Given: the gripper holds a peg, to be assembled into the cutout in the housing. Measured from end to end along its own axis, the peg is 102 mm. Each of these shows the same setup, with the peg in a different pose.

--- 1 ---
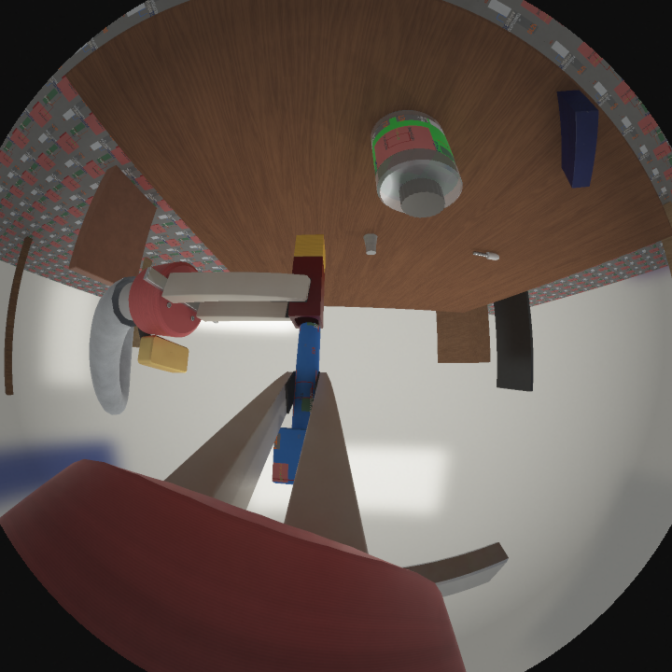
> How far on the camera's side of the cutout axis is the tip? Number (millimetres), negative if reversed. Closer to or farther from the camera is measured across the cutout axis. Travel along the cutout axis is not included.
-6.3

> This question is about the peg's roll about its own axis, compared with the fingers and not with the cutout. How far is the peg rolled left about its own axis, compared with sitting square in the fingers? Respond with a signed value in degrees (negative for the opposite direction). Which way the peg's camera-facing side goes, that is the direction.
-2

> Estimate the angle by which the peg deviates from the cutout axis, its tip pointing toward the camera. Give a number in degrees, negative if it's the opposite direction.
-14

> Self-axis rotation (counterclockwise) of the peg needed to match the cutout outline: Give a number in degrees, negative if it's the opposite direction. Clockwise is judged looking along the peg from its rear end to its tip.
2

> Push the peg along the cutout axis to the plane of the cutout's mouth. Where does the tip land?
(310, 325)

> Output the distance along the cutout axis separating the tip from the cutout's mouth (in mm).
2.4 mm

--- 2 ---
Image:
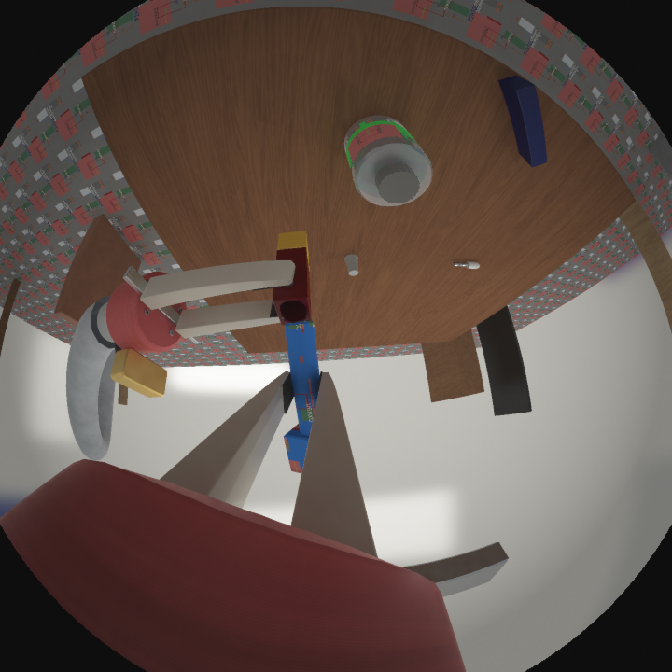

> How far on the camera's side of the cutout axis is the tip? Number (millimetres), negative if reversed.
-0.8

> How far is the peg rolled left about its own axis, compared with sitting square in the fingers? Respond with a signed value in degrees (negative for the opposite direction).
22

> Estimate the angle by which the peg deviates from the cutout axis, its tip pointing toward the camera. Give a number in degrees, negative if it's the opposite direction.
34

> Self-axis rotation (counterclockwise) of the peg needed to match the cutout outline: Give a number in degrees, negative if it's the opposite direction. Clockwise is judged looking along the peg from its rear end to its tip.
-26

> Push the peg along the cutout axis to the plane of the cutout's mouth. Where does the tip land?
(299, 313)

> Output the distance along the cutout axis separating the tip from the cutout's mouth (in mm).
6.5 mm

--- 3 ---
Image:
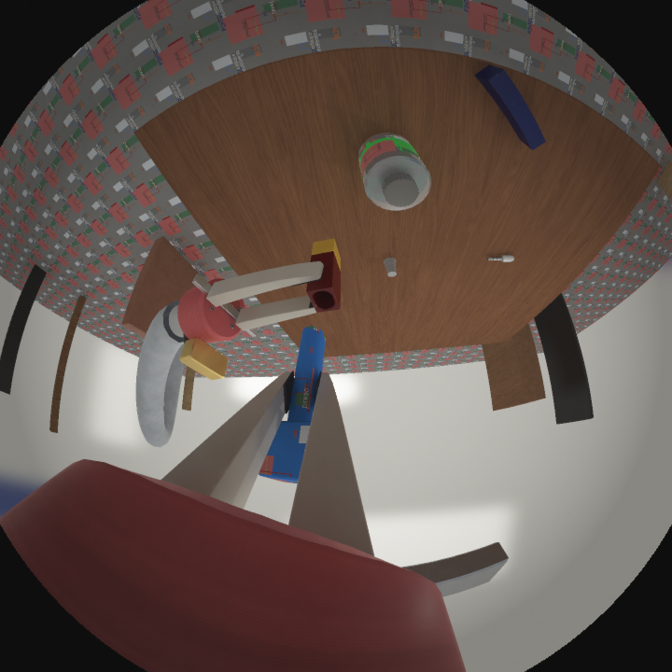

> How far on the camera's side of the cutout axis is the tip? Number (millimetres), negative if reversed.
-2.1

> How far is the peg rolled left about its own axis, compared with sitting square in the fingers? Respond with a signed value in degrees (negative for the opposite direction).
17

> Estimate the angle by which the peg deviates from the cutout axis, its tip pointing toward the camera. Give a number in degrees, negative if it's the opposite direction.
-6

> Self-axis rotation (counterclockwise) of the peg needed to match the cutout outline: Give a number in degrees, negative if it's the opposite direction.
-3

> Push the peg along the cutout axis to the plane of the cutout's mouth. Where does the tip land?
(317, 302)

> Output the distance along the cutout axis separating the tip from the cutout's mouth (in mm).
30.9 mm

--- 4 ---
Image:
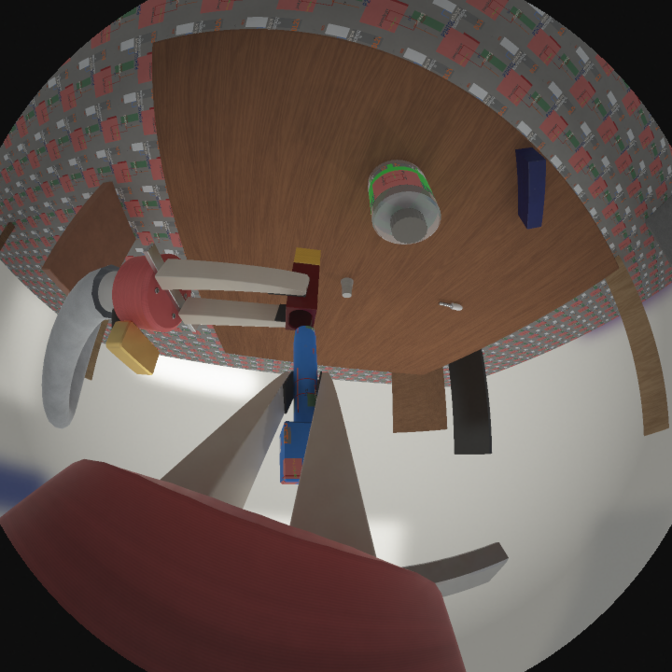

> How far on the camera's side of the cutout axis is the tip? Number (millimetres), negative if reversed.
-11.4

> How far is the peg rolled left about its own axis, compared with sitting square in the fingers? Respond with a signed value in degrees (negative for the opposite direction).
-17

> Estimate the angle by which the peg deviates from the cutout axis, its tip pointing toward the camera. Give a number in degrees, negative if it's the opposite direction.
-6

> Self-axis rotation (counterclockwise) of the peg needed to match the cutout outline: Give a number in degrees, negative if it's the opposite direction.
7

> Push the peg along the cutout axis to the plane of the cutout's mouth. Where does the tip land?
(304, 330)

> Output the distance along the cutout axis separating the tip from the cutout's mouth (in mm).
3.3 mm

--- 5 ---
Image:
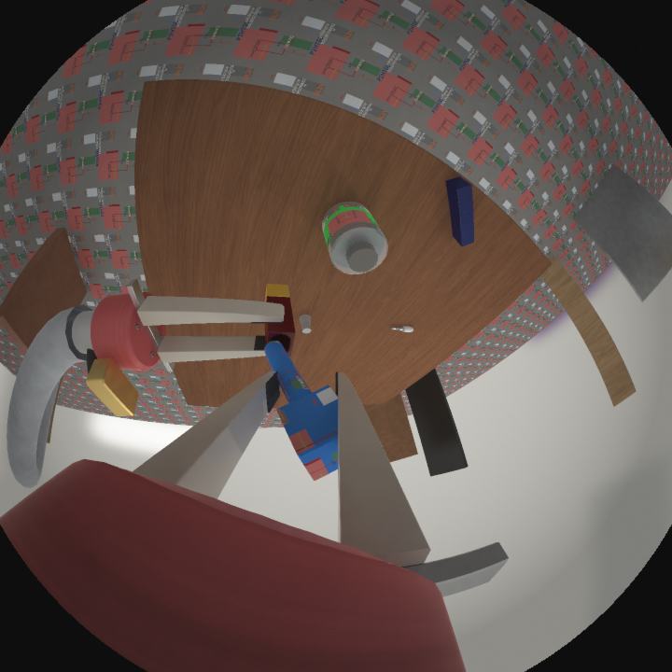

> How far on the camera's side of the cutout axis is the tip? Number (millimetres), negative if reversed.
-3.1

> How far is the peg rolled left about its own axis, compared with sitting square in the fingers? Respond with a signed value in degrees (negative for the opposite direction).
11

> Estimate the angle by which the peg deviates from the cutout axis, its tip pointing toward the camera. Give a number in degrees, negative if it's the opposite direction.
-18

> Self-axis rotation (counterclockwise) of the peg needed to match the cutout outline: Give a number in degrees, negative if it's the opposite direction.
-20

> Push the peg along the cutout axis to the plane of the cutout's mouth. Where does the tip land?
(274, 348)

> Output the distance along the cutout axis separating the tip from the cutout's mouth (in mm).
3.4 mm

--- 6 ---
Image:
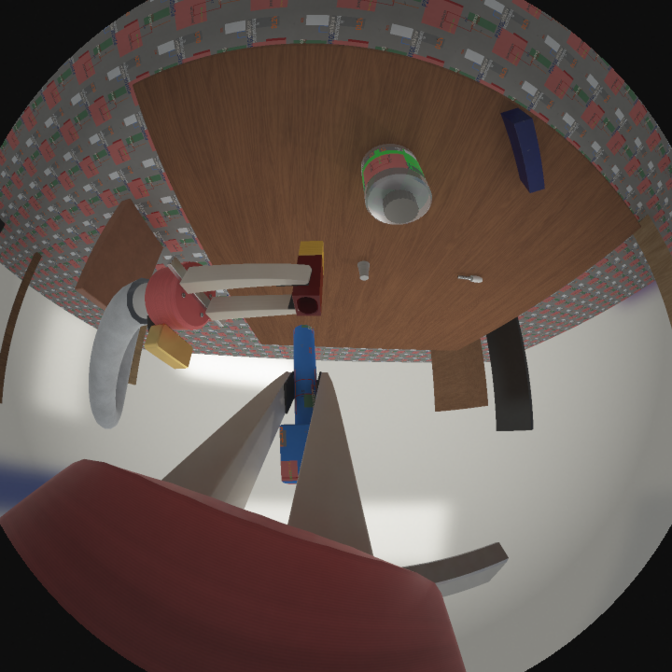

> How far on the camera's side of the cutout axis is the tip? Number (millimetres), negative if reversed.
1.7

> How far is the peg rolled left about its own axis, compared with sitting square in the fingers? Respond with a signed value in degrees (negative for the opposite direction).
-4

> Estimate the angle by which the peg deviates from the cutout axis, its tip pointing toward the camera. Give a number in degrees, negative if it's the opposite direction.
-8

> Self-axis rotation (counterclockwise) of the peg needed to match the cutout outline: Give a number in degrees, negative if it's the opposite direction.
5

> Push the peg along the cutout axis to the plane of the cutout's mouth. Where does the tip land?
(306, 305)

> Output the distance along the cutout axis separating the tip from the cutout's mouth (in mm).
25.3 mm
